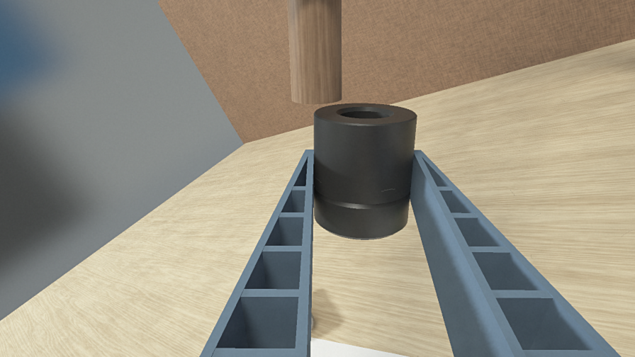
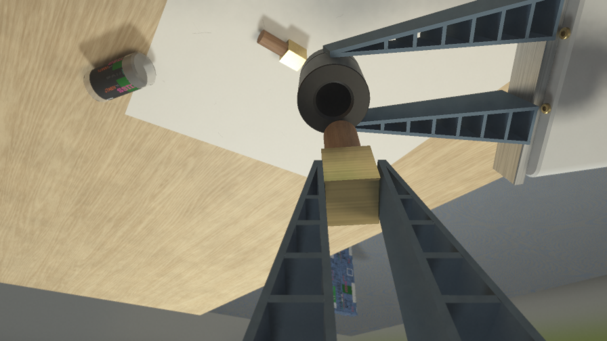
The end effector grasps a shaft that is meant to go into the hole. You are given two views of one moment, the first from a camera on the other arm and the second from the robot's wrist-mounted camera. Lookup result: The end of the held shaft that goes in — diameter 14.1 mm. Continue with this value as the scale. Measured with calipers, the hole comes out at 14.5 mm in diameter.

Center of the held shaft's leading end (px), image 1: (316, 99)
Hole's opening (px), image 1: (364, 112)
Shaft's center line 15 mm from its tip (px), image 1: (315, 43)
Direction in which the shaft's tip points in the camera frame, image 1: [0.02, 0.93, 0.37]
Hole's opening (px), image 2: (333, 100)
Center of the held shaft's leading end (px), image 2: (340, 136)
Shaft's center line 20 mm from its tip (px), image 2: (344, 158)
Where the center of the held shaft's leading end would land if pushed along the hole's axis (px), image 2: (339, 132)
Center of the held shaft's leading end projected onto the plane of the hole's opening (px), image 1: (316, 114)
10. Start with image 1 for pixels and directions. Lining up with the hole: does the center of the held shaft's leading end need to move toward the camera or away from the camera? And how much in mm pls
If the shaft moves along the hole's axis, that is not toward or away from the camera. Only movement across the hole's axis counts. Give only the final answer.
3.2 mm away
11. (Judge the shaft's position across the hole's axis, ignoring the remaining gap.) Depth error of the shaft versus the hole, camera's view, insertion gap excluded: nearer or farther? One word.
nearer
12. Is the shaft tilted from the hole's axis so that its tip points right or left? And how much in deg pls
1.4° right
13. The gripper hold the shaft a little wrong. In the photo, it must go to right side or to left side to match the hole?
Right side
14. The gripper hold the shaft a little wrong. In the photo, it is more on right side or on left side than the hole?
Left side
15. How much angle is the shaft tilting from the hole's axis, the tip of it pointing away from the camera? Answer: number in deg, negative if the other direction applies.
0.8
